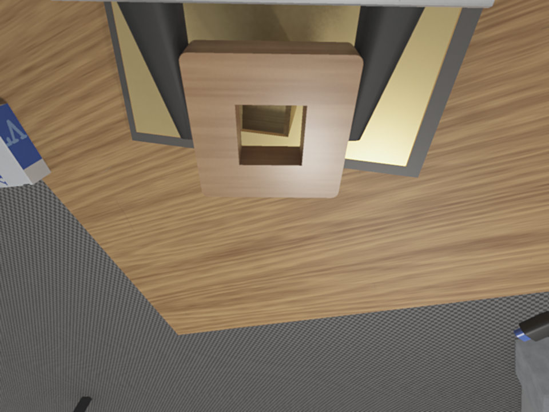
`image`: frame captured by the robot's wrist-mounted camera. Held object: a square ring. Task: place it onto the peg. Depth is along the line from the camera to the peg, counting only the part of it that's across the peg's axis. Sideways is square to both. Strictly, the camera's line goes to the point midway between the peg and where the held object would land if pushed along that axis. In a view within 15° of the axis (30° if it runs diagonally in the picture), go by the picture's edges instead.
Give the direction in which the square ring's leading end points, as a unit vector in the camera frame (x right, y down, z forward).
[0.00, -0.67, 0.75]

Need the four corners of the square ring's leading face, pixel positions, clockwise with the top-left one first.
x=187, y=39, x=355, y=41, x=332, y=177, x=208, y=176

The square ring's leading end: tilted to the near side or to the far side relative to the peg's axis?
Near side

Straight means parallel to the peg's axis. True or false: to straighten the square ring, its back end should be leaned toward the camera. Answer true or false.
true

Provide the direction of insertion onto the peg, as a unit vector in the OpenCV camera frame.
[0.15, -0.57, 0.81]

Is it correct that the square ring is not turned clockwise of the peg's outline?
Yes

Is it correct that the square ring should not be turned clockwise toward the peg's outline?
No

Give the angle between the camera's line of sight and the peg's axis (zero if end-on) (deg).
21.0°

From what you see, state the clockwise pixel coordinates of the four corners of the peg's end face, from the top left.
x=242, y=86, x=287, y=91, x=283, y=133, x=242, y=128

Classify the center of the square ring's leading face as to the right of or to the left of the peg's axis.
Right

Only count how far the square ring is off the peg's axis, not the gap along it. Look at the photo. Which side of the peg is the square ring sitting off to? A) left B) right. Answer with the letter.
B

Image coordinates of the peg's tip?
x=263, y=110

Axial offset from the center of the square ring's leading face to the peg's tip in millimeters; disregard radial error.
8.1 mm
